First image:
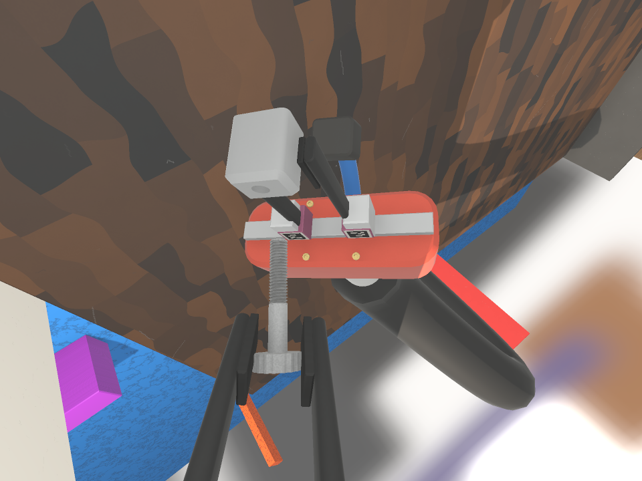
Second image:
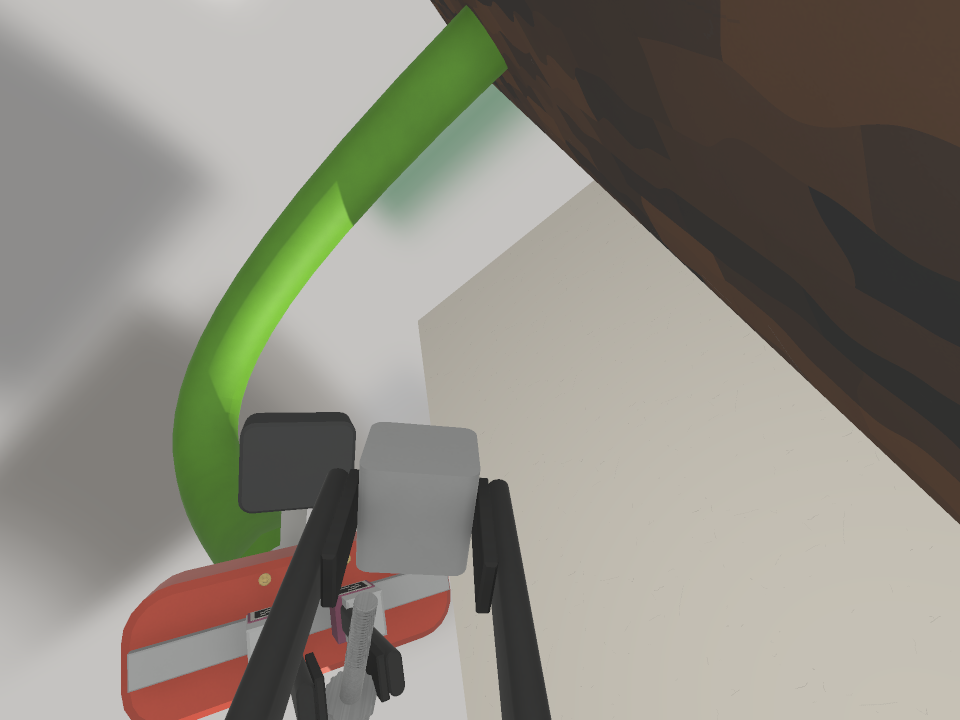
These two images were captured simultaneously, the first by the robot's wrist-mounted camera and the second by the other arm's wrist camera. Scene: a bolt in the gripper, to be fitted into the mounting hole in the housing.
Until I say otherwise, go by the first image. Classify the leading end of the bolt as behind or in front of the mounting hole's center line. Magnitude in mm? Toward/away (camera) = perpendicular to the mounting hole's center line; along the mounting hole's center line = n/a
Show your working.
The first image: tip at (278, 240), mounting hole at (260, 189)
The second image: tip at (366, 600), mounting hole at (416, 548)
Let g be the gap along the axis, d the offset away from the first image's camera, and s the offset to the right in the first image
s ≈ 8.0 mm
In the first image it looks 15.8 mm out along the axis: 0.92 g + 0.39 d - 0.01 s = 15.8
In the second image it looks -11.3 mm across the axis (right is positive): 0.47 d - 0.88 s = -11.3
Solving: g = 21.1 mm, d = -9.1 mm
=> 9.1 mm in front

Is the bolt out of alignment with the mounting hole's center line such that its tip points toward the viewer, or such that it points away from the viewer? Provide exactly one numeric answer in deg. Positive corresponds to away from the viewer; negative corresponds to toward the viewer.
3

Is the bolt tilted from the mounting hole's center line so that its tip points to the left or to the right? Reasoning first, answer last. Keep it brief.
Tip at (278, 240)
30 mm back along its center line: (277, 336)
If it were straight, that would be at (270, 336)
The difference has a component of 7.3 px to the right
At about 3.33 px/mm, that's 7.3 / 3.33 = 2.2 mm
Its back end leans asin(2.2 / 30) = 4° that way, so its tip points to the left
=> Left

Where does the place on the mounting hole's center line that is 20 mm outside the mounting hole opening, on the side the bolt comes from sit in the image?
(255, 241)

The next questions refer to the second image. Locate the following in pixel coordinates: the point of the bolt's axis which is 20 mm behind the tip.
(356, 656)

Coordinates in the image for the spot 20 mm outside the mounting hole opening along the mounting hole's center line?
(410, 613)

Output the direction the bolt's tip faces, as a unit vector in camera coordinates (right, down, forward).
[0.21, -0.92, -0.34]

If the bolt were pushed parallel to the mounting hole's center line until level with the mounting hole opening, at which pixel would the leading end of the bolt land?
(369, 532)

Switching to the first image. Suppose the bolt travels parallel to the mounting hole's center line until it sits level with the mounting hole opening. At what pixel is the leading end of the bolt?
(284, 182)
